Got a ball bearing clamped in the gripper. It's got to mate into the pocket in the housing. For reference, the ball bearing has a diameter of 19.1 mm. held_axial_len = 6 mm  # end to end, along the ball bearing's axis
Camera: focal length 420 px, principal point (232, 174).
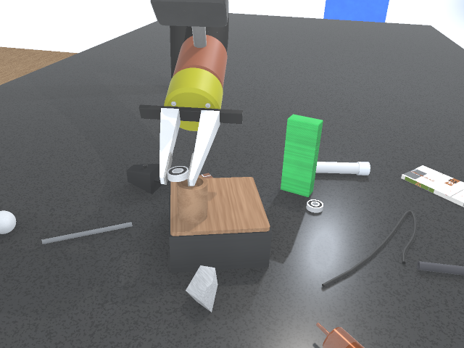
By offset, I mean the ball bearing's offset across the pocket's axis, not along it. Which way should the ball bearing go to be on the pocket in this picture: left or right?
right
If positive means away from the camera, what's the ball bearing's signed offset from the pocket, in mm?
-2.7 mm
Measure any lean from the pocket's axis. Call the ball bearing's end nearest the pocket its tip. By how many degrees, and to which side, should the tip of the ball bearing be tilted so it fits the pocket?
7.2° to the left
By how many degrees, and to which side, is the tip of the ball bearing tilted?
7.2° to the right
